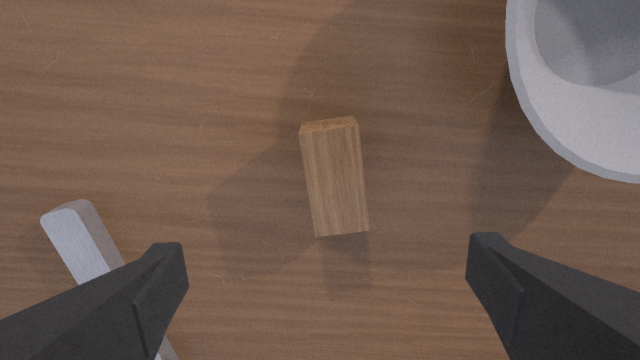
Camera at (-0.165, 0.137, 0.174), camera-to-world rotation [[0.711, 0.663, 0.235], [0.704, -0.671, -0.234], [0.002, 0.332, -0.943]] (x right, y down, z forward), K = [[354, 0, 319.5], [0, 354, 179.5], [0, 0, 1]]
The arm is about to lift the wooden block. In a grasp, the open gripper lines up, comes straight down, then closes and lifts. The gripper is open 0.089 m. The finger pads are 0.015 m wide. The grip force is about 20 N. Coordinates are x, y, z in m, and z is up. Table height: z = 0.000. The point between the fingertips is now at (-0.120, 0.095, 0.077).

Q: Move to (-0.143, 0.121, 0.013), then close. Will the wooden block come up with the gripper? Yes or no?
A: Yes

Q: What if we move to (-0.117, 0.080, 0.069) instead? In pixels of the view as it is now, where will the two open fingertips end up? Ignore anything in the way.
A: (175, 285) and (429, 277)

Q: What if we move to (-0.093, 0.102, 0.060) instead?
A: (270, 270) and (508, 263)
